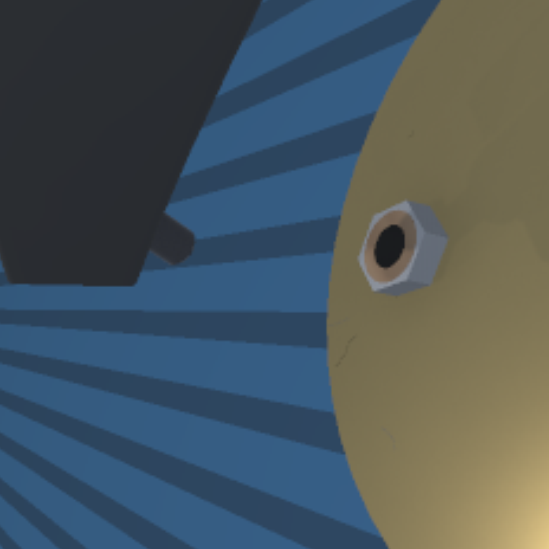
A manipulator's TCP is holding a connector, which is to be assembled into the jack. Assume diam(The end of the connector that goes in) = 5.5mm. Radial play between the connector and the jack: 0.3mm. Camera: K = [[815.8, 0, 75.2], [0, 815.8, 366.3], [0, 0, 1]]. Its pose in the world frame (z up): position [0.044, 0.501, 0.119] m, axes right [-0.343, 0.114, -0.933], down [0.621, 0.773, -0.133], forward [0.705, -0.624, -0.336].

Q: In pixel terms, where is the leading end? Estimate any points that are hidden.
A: (184, 250)

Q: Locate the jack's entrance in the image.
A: (389, 246)

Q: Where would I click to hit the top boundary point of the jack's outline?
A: (395, 224)

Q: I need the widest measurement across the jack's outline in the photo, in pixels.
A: 45 px

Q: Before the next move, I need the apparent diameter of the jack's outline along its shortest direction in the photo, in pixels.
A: 28 px

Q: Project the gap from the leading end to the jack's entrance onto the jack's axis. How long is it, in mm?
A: 26.5 mm

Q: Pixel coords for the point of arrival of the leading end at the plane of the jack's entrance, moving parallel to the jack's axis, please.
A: (338, 281)

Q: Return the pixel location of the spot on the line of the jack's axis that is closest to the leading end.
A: (225, 209)

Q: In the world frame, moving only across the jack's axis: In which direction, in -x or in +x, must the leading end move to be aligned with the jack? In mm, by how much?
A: -x, 10.6 mm

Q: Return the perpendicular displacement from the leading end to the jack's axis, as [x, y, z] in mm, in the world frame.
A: [-10.6, 3.5, 0.0]

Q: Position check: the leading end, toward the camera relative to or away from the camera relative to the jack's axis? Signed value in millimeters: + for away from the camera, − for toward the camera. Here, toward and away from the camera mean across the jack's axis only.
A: 9.1

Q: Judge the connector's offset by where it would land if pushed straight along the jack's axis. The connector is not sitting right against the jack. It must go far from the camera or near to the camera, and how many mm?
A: Near to the camera, by 9.1 mm.

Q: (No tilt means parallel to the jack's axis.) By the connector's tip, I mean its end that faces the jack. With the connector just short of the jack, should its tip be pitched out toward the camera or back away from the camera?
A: Out toward the camera

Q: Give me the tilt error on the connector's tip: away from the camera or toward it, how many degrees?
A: Away from the camera, 11°

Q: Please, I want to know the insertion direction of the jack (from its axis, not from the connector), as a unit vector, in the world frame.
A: [0.00, 0.00, -1.00]

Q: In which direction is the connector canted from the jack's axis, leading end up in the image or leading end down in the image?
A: down
